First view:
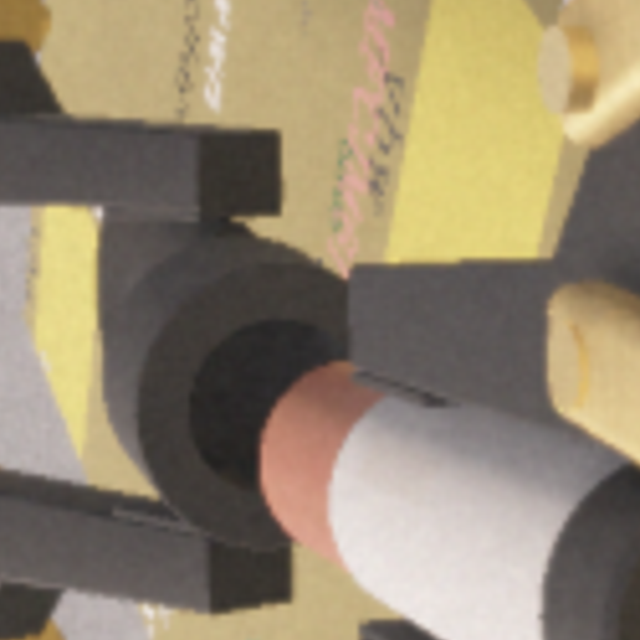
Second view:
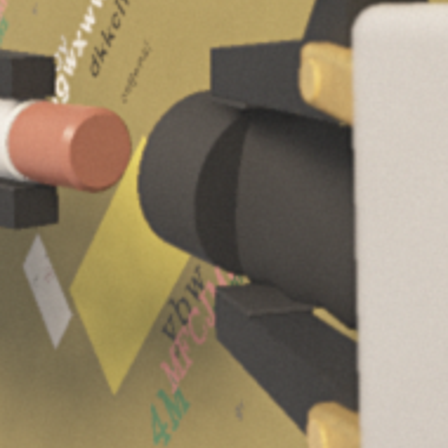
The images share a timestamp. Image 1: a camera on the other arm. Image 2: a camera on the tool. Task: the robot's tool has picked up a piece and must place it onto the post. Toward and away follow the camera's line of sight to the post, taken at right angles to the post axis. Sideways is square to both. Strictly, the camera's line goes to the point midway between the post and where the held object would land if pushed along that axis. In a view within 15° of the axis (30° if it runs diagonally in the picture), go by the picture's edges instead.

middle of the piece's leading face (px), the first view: (275, 407)
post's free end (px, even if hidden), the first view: (351, 457)
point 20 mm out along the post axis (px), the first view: (284, 427)
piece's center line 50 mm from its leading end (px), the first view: (154, 297)
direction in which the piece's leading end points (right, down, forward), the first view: [0.24, 0.10, -0.97]
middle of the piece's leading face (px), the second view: (202, 169)
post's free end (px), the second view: (100, 150)
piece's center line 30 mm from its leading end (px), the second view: (334, 218)
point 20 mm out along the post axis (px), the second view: (166, 160)
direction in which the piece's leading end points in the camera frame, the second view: [-0.59, -0.11, 0.80]
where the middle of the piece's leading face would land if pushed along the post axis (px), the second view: (106, 154)
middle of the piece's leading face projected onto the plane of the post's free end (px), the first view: (367, 446)
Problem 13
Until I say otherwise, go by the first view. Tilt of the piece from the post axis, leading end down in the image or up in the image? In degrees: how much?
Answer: down, 7°
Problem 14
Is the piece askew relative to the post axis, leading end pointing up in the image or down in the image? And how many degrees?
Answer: down, 7°
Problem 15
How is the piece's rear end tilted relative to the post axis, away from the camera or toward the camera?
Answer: toward
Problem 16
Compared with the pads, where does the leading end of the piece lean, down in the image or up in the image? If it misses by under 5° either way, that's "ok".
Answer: down
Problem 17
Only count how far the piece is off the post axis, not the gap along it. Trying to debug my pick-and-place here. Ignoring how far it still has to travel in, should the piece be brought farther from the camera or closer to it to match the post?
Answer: Closer
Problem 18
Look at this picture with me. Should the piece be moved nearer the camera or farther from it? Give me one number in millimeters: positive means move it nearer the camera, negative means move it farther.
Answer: +0.9 mm
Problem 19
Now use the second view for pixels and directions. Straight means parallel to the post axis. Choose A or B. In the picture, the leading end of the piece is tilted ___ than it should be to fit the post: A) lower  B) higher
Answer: B
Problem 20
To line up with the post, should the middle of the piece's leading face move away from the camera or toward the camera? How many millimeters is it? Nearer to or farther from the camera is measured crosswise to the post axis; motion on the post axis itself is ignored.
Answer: toward, 1.5 mm
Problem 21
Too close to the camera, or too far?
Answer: Too far.
